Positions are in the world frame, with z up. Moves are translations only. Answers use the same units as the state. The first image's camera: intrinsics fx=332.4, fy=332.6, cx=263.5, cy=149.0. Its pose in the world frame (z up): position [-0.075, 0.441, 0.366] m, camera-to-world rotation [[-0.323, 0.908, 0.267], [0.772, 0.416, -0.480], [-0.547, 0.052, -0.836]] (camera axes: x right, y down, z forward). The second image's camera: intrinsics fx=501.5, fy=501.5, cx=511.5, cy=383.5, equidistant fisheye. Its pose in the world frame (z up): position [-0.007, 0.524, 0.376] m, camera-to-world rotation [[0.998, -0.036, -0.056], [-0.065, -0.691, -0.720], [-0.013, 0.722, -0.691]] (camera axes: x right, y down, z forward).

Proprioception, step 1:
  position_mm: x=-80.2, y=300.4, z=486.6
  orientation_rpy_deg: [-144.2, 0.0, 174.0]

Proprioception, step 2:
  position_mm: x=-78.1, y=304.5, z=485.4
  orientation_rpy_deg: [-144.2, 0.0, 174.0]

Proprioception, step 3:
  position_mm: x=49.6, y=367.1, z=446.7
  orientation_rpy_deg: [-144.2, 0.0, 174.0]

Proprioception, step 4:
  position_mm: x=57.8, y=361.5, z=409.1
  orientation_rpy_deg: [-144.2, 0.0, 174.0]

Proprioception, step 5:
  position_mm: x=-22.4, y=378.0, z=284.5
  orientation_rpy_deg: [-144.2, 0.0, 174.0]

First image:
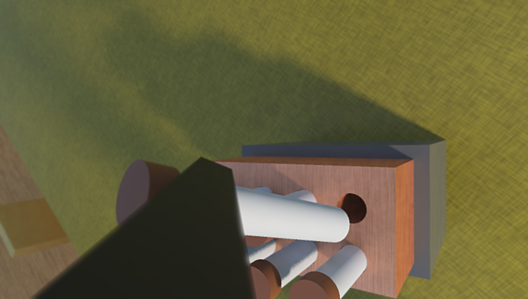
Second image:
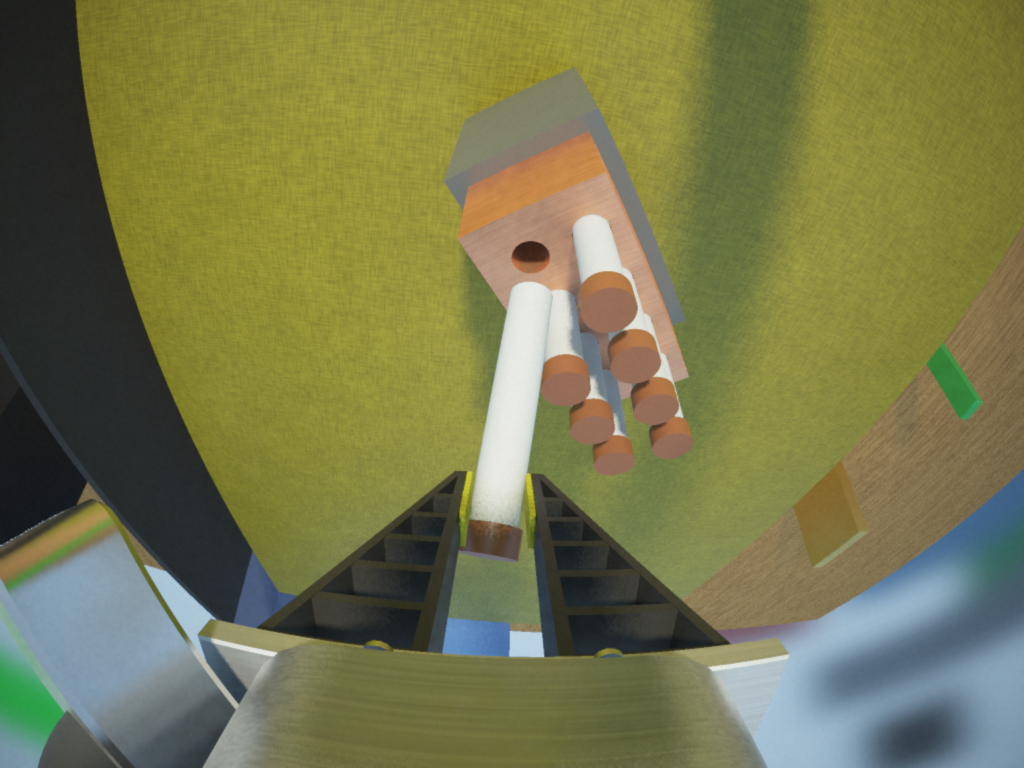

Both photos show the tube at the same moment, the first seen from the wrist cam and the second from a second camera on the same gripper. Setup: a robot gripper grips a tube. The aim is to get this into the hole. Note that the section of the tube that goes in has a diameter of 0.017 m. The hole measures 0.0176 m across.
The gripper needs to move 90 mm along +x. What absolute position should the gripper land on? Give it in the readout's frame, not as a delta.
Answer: x=67.6, y=378.0, z=284.5

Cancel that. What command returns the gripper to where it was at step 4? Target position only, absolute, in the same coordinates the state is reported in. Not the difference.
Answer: x=57.8, y=361.5, z=409.1

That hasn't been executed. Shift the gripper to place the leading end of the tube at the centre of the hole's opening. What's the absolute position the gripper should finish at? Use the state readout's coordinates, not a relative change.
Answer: x=-22.5, y=375.2, z=252.6
